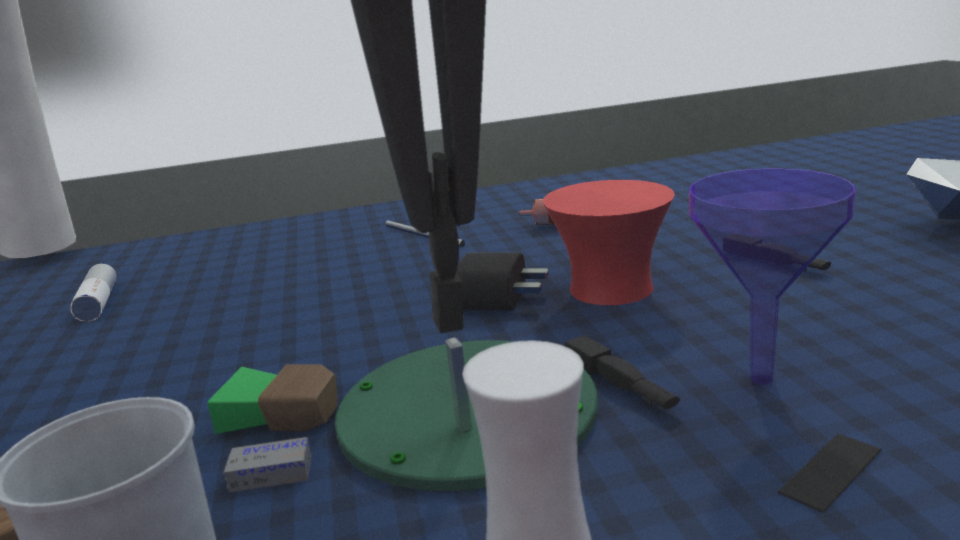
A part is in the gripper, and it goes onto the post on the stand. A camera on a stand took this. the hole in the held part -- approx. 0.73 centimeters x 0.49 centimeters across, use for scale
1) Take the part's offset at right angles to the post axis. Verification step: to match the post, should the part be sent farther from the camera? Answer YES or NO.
YES
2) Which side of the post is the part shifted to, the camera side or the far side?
The camera side, 1.7 mm.
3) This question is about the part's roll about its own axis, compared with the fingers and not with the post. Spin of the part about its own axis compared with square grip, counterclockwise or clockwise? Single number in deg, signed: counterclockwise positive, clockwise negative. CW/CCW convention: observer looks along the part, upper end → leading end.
-8.8
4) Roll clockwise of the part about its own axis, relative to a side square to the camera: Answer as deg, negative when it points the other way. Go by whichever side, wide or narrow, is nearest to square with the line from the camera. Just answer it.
-14.1
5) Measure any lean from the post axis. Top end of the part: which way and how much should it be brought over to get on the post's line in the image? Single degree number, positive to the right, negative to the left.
-3.6°
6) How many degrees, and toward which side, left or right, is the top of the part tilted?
3.6 degrees, right
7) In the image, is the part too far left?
Yes
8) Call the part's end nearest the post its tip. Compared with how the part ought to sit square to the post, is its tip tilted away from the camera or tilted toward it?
Away from the camera
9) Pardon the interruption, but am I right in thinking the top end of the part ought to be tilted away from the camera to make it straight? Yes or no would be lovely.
Yes
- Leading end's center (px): (448, 324)
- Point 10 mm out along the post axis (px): (450, 317)
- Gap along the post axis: 7.9 mm
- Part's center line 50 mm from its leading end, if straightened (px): (432, 197)
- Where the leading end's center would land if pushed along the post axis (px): (450, 343)
